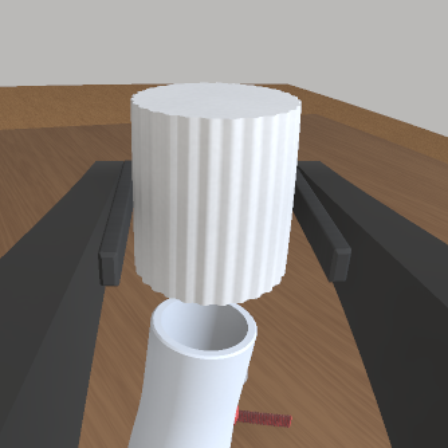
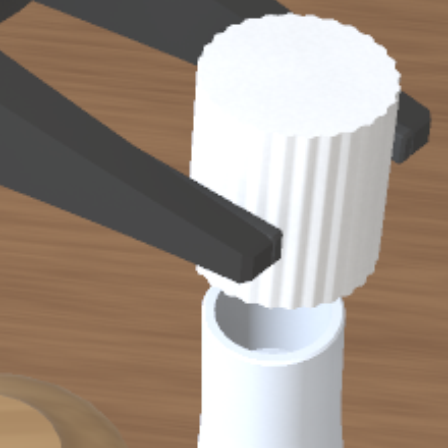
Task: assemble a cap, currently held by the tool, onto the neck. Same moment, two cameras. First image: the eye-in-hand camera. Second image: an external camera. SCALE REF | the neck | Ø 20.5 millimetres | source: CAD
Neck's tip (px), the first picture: (204, 322)
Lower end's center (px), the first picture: (210, 261)
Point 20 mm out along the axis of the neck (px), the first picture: (220, 231)
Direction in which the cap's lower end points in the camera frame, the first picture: [0.01, 0.96, 0.26]
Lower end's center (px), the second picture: (282, 243)
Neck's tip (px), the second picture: (273, 310)
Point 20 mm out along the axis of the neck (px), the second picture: (275, 210)
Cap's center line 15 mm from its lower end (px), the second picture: (290, 160)
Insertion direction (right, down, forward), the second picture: [-0.03, 0.73, 0.68]
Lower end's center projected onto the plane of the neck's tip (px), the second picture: (280, 309)
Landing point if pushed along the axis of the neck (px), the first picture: (200, 319)

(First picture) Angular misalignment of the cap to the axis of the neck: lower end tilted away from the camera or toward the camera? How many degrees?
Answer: 1° away
